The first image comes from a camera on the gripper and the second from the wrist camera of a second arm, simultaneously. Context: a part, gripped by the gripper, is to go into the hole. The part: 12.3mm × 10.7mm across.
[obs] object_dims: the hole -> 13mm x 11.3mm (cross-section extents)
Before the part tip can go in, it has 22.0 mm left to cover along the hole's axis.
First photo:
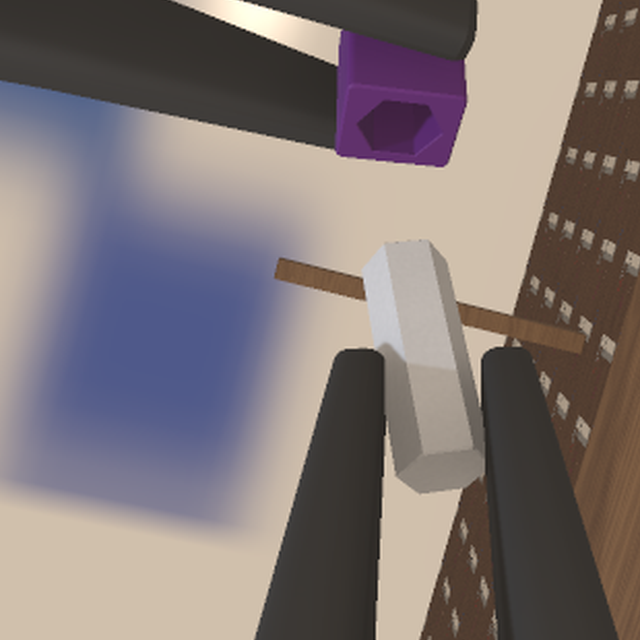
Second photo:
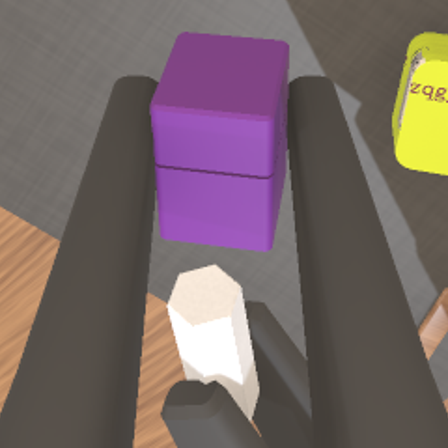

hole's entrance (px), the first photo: (399, 129)
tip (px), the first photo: (404, 264)
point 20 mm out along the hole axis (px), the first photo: (401, 234)
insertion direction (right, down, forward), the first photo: [-0.04, -0.82, 0.57]
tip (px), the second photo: (203, 294)
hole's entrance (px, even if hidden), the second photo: (225, 202)
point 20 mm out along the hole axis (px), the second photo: (227, 294)
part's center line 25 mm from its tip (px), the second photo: (222, 376)
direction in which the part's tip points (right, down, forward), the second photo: [-0.12, -0.78, -0.62]
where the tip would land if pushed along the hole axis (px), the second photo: (199, 194)
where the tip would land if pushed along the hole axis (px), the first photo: (402, 148)
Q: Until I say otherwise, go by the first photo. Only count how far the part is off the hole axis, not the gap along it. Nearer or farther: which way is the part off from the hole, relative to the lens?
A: Farther
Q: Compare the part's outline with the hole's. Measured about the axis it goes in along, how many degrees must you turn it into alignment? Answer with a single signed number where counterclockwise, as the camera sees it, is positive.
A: -7 degrees
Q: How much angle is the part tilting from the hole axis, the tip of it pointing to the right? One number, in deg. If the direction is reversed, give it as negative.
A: -8
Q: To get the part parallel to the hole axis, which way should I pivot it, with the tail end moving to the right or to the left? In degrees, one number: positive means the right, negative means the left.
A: -8
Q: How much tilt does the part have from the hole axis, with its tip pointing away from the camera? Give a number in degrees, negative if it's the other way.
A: 3
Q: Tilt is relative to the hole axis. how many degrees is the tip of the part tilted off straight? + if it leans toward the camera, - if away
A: -3°
